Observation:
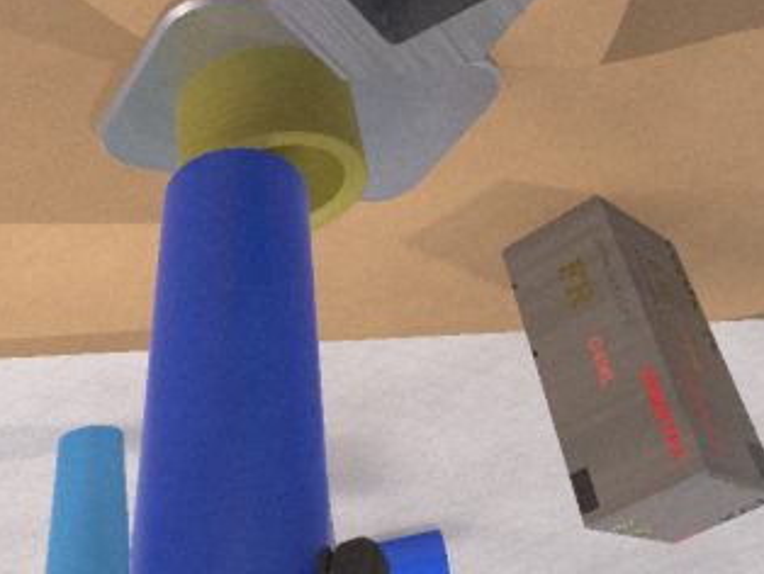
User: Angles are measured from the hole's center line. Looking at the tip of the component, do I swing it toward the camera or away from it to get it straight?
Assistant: Toward

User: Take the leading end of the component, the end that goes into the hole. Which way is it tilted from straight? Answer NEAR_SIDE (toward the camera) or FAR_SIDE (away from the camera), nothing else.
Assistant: FAR_SIDE

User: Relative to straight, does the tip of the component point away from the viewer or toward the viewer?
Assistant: away

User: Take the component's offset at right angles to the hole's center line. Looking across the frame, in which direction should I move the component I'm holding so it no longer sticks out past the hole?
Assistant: To the right.

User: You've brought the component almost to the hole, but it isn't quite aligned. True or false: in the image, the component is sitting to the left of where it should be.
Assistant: True

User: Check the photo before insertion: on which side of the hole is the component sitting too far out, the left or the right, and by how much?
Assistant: The left, 5.4 mm

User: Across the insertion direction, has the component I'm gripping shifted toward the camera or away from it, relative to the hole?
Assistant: It has shifted toward the camera.

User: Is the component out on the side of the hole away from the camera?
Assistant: No

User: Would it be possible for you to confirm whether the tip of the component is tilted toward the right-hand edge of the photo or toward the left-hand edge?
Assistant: It is tilted toward the right-hand edge.

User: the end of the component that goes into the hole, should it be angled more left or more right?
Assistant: left
